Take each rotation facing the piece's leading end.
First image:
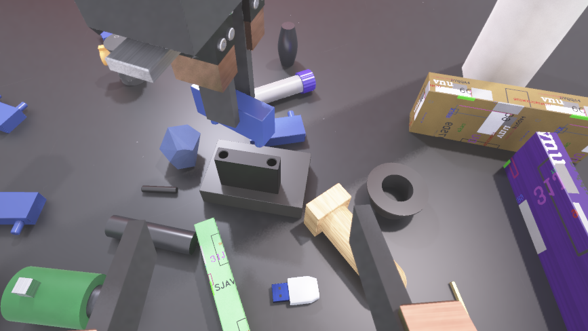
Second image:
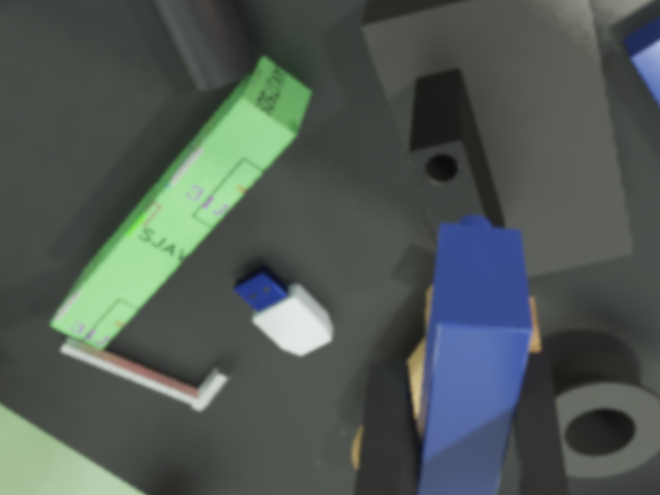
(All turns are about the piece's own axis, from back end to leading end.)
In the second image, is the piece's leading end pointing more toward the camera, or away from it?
Away
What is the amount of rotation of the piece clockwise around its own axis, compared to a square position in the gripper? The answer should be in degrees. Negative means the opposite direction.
-10
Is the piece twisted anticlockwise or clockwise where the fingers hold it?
Anticlockwise
